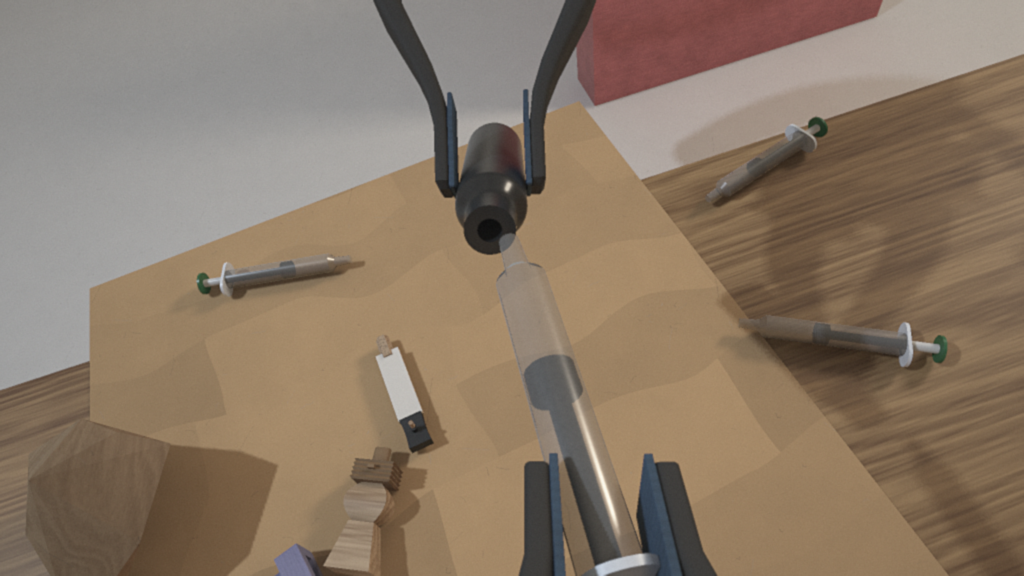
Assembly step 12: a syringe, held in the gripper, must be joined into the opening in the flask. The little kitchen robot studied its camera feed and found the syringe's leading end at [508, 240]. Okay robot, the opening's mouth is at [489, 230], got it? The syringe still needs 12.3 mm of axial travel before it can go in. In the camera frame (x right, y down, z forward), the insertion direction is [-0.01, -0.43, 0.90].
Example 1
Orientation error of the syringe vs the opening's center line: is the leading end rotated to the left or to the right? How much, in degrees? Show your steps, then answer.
Leading end at [508, 240]
50 mm back along its center line: [568, 432]
If it were straight, that would be at [510, 356]
The difference has a component of 64.8 px to the right
At about 5.85 px/mm, that's 64.8 / 5.85 = 11.1 mm
Its rear end leans asin(11.1 / 50) = 13° that way, so its leading end points to the left
Final answer: 13 degrees left
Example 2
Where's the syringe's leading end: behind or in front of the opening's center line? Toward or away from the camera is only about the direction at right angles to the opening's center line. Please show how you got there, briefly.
Leading end at [508, 240], opening at [489, 230]
Gap along the axis ≈ 12.3 mm
Pushed straight in, it lands at [508, 222]
Its miss has a component of 8.3 px toward the viewer
Scale that way ≈ 3.77 px/mm
Offset = 8.3 / 3.77 = 2.2 mm
Final answer: In front
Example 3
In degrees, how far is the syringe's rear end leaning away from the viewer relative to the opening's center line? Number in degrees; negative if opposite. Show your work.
If it were straight, the syringe would be seen about 22° from end-on
It's seen about 46° from end-on
Its rear end leans 46 - 22 = 24° away from the viewer, so its leading end points toward the viewer
Final answer: 24
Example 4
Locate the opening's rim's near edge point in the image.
[490, 218]
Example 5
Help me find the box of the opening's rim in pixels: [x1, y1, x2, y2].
[477, 218, 502, 242]
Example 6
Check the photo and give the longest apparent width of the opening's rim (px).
25
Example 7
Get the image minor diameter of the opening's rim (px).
24
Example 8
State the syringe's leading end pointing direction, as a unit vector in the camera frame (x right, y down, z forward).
[-0.22, -0.74, 0.64]
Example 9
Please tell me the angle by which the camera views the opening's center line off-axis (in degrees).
21
